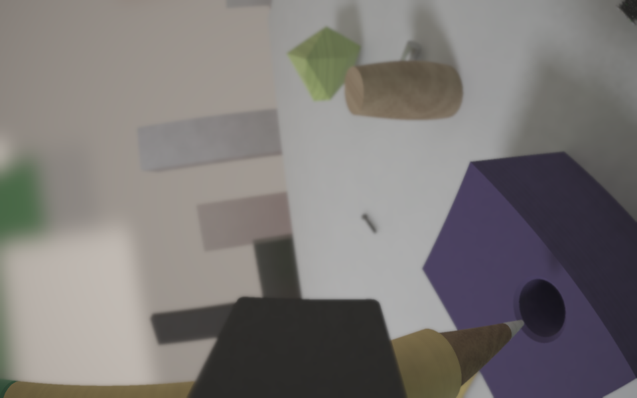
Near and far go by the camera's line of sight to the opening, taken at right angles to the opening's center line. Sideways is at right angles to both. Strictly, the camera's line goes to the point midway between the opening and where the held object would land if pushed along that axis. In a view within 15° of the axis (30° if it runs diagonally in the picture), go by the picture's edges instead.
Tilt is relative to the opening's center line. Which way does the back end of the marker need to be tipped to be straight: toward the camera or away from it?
The back end needs to be tipped away from the camera.
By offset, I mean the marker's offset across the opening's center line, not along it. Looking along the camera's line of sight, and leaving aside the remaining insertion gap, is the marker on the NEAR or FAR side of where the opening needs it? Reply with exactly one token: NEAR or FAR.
NEAR
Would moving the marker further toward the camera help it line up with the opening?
No
